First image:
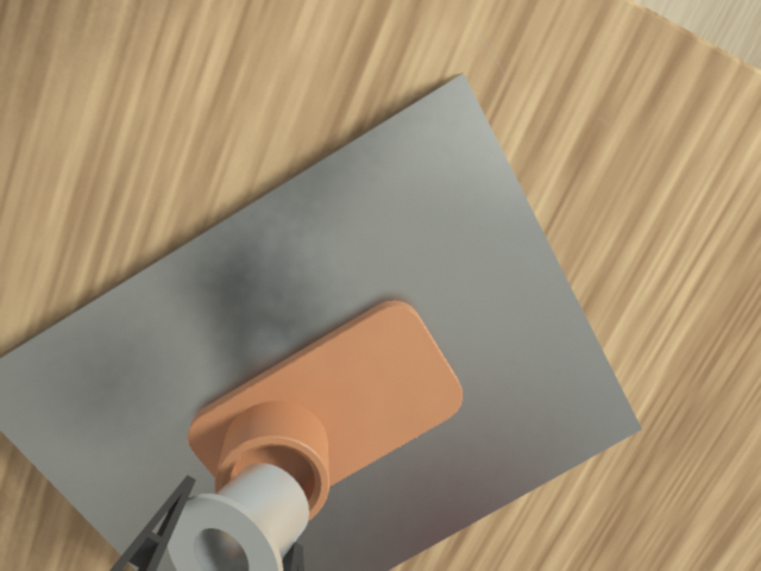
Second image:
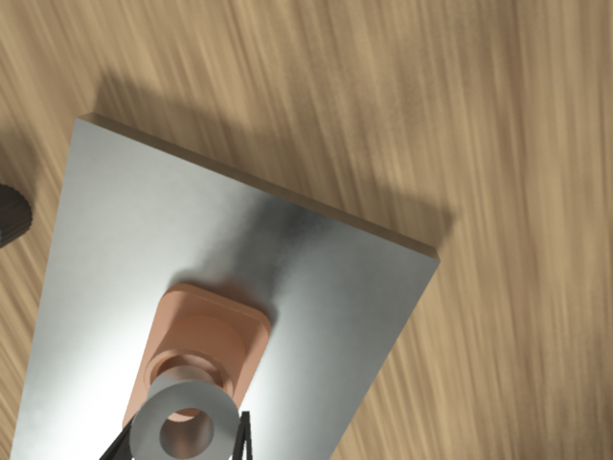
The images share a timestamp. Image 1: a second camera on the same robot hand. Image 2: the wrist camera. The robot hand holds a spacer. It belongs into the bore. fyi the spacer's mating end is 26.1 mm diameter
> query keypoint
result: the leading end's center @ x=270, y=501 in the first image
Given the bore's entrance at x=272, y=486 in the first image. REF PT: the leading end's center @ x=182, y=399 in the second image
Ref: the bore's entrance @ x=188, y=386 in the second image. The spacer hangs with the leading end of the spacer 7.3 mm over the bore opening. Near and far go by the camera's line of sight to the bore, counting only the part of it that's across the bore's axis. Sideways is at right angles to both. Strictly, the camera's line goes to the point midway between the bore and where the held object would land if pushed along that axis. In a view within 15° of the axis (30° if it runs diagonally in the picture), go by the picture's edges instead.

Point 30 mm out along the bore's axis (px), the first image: x=265, y=556
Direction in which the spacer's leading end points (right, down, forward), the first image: [0.35, -0.25, 0.90]
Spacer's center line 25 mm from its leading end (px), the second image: x=187, y=433
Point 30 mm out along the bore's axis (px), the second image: x=160, y=447
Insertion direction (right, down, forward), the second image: [0.08, -0.38, 0.92]
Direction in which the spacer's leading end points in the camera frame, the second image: [-0.30, -0.11, 0.95]
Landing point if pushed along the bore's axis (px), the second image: x=188, y=385
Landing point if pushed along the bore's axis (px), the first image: x=272, y=486
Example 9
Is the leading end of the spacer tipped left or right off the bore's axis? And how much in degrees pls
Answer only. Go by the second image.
Left, 13.7 deg
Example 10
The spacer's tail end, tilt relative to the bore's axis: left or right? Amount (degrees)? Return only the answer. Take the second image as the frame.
Right, 13.7 deg
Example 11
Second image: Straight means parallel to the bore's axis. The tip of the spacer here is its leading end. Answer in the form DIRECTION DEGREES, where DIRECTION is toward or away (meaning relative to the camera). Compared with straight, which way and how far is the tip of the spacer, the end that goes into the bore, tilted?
away 23.4
